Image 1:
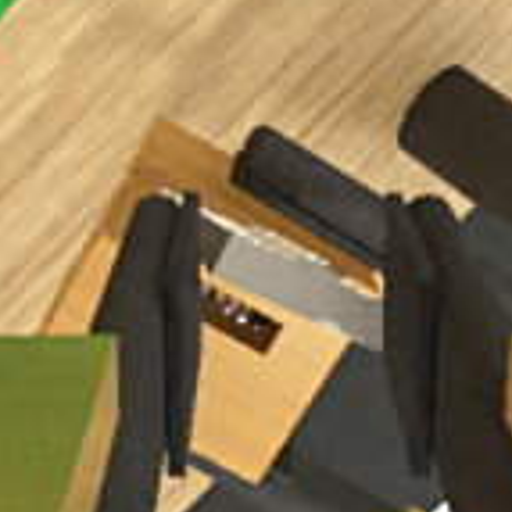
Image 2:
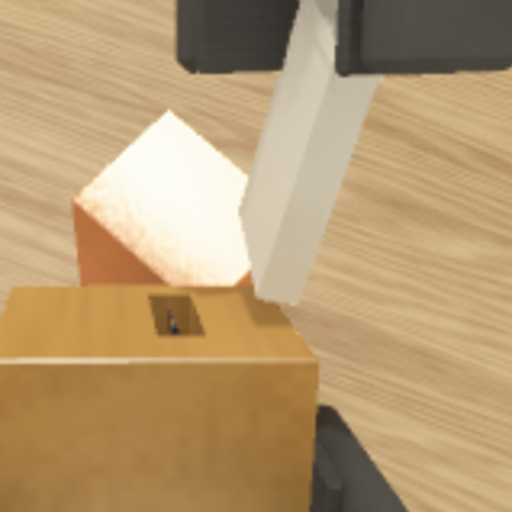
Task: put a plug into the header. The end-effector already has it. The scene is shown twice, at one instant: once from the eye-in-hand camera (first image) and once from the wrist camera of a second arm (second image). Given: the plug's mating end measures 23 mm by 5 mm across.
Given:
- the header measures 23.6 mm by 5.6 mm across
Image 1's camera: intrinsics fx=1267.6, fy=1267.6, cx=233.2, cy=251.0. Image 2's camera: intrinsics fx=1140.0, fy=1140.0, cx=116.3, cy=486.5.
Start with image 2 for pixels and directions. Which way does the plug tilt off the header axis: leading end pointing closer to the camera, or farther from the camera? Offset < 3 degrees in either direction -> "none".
farther
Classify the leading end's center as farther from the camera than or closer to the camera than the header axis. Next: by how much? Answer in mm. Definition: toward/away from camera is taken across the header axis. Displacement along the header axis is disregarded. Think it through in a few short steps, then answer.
Image 2: leading end at x=265, y=257, header at x=175, y=314
Image 1: leading end at x=224, y=238, header at x=204, y=301
Let g be the gap along the axis, d the offset away from image 2's camera, and s the offset to the right in image 2
s ≈ 10.8 mm
In image 2 it looks 7.0 mm out along the axis: 0.98 g + 0.22 d - 0.01 s = 7.0
In image 1 it looks 1.8 mm across the axis (right is positive): -0.86 d + 0.51 s = 1.8
Solving: g = 6.3 mm, d = 4.3 mm
Final answer: 4.3 mm farther
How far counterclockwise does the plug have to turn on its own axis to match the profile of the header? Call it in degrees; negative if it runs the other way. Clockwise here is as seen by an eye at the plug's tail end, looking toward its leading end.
-1
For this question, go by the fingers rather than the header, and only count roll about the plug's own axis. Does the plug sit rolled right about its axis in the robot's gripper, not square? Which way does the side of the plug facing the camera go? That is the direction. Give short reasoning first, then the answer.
Across its leading end, its midline runs from x=245, y=253 to x=284, y=261
Square in the fingers, that would run from x=249, y=258 to x=281, y=256
So it's rolled about 29° left
Final answer: no
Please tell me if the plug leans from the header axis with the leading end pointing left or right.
left
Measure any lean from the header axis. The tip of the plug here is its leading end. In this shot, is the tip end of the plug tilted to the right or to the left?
It's tilted to the left.
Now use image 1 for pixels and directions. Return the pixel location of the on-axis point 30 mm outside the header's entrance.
x=196, y=379
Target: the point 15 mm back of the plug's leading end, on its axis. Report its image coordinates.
x=264, y=264
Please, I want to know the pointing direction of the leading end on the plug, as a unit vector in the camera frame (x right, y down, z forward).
[-0.35, -0.23, 0.91]
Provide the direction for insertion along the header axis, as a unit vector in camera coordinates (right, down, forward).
[0.01, -0.28, 0.96]
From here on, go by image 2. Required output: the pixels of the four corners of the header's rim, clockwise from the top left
x=147, y=294, x=190, y=294, x=207, y=336, x=157, y=337
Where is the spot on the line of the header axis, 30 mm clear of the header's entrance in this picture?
x=180, y=52
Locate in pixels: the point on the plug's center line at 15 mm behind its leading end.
x=303, y=142
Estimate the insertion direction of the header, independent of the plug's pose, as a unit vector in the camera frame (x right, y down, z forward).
[0.00, 0.93, 0.36]
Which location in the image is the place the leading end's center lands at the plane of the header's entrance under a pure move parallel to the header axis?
x=262, y=308
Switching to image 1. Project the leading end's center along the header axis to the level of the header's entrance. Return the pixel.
x=224, y=226
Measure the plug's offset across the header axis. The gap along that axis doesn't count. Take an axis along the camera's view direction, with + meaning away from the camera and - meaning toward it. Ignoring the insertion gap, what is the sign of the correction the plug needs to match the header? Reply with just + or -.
+
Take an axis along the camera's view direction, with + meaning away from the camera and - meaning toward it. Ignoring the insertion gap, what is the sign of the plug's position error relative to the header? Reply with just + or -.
-
